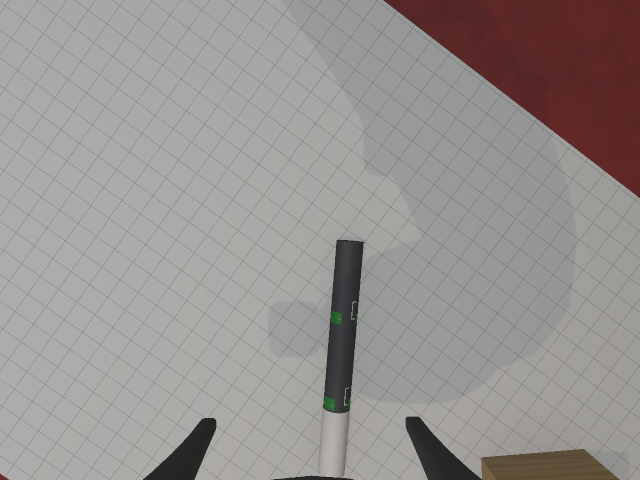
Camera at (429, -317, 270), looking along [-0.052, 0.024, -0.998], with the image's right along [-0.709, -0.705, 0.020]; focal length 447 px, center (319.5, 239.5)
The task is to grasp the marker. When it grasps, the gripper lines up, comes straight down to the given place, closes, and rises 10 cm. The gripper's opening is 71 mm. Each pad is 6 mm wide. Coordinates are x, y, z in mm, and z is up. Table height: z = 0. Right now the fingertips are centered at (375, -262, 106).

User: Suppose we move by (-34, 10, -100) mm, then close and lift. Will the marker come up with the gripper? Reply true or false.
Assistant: true

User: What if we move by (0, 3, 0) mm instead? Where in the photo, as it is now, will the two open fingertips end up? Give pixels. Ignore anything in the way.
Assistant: (210, 429) and (399, 428)

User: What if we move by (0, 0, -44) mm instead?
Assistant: (235, 381) and (385, 380)

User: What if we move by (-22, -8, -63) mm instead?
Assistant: (282, 386) and (419, 385)

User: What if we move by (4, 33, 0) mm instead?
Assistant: (147, 477) and (336, 475)

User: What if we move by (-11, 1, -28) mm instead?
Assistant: (246, 414) and (407, 412)

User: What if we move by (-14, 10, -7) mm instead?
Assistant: (228, 457) and (408, 455)

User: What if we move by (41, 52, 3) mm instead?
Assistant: (33, 451) and (228, 449)
